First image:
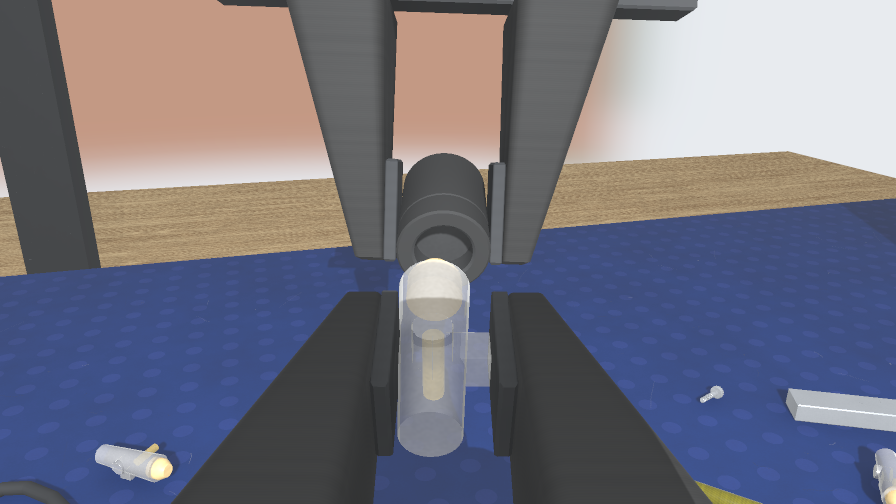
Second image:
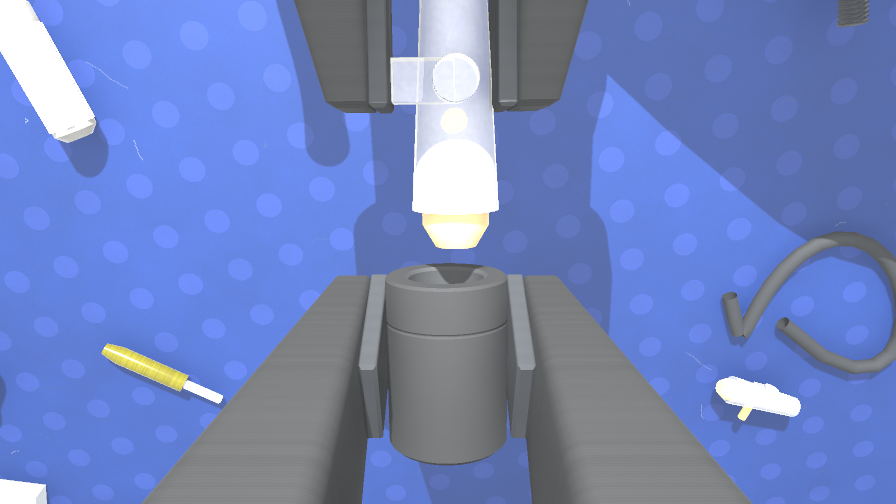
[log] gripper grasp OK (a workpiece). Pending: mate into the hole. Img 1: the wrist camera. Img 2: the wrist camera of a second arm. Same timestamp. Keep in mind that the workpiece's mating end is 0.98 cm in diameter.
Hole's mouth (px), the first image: (443, 252)
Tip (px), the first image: (435, 271)
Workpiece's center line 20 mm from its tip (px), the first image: (433, 343)
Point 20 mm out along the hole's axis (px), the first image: (442, 320)
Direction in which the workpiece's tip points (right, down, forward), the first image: [0.00, -0.55, 0.84]
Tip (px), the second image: (455, 245)
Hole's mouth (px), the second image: (446, 274)
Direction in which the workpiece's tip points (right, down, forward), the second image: [0.01, 0.98, 0.18]
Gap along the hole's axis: 4.1 mm
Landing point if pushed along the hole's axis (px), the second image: (456, 272)
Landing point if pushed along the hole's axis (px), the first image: (435, 259)
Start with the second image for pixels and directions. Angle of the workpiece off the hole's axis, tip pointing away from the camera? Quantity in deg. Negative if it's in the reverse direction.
0
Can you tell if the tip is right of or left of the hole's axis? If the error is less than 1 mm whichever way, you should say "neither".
Right
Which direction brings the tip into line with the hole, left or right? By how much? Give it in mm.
1.5 mm left
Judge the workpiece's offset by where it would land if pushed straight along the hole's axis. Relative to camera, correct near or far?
Near
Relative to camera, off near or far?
Far
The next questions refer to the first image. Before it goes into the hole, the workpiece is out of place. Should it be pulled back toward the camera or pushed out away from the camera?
Pulled back
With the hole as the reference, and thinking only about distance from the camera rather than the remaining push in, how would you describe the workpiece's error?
Further from the camera than the target
